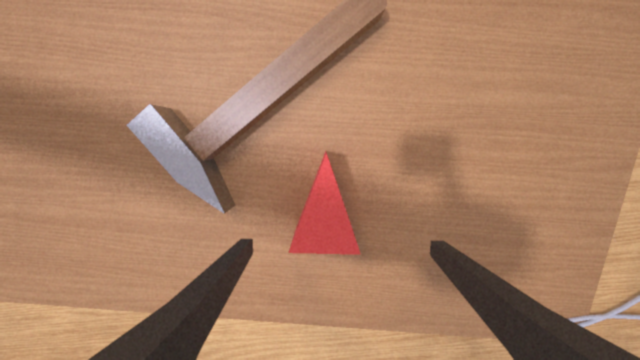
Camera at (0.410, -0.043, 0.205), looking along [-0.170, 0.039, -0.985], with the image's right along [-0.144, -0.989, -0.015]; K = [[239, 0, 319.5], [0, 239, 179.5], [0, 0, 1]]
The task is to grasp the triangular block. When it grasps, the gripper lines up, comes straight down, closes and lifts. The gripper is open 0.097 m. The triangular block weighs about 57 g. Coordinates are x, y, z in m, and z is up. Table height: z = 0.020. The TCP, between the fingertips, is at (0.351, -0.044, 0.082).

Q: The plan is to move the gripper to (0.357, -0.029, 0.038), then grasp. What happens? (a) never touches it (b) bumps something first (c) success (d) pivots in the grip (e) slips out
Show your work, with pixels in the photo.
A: Open fingertips: (249, 213) and (382, 214)
Their height above the table: 0.018 m
Way in: clear.
The fingers overlap it by 0.025 m from their tips.
Width at the pads: 0.036 m
Once gripped, the pads press on it about 20° from head-on.
Weight: about 57 g
Center of mass: (324, 211), 0.003 m horizontally from the middle of where it's gripped
The pads can hold that.
Answer: c
